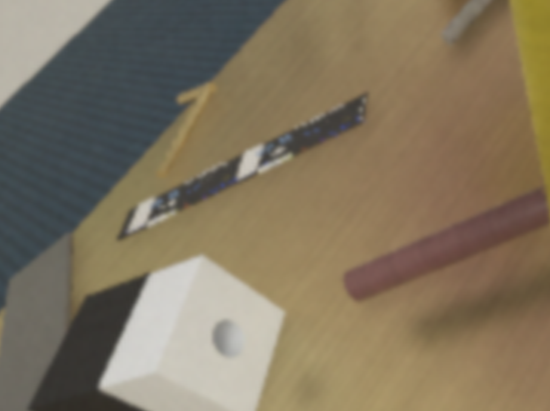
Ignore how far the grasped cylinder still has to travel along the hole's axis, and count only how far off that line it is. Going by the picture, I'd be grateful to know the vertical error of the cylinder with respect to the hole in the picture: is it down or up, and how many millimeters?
Up, 3 mm

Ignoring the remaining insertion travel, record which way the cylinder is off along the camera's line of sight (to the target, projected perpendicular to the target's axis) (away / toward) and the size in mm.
Away, 5 mm

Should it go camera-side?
Yes.

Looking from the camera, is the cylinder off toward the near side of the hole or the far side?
Far side

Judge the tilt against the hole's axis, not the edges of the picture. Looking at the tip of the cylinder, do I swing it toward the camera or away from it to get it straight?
Away

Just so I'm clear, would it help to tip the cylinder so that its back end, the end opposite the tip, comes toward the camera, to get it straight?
Yes

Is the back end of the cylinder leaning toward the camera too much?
No

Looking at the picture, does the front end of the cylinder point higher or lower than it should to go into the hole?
lower

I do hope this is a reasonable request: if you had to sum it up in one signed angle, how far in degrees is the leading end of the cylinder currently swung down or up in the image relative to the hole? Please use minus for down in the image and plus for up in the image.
-4.8°

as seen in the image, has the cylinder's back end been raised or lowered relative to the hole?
it's been raised.
